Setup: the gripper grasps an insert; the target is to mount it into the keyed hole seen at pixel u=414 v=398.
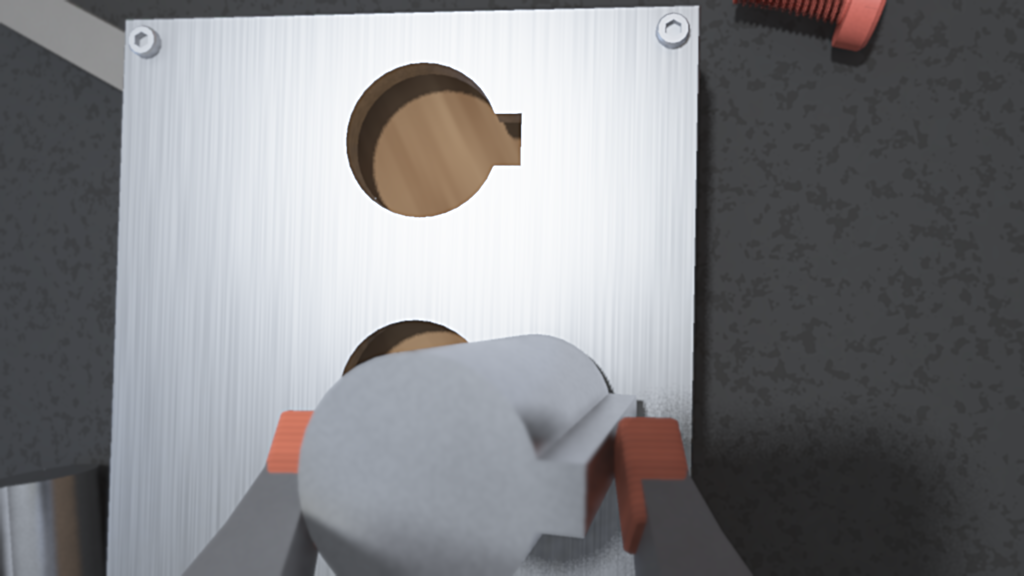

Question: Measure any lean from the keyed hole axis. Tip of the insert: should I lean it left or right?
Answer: Left.
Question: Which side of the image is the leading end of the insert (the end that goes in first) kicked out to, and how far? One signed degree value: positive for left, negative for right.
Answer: -9°
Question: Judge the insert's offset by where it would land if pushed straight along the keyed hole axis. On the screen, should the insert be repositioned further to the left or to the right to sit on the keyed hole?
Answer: It should be repositioned further to the left.
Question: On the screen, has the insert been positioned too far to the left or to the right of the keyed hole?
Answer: It has been positioned too far to the right.
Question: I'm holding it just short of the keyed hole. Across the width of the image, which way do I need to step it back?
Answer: To the left.
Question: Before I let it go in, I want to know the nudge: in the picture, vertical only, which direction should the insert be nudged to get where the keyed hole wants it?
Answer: Up
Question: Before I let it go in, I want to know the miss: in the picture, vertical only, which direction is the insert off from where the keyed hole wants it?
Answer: Down
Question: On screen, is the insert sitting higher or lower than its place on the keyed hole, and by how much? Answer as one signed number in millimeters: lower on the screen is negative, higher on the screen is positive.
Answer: -1 mm
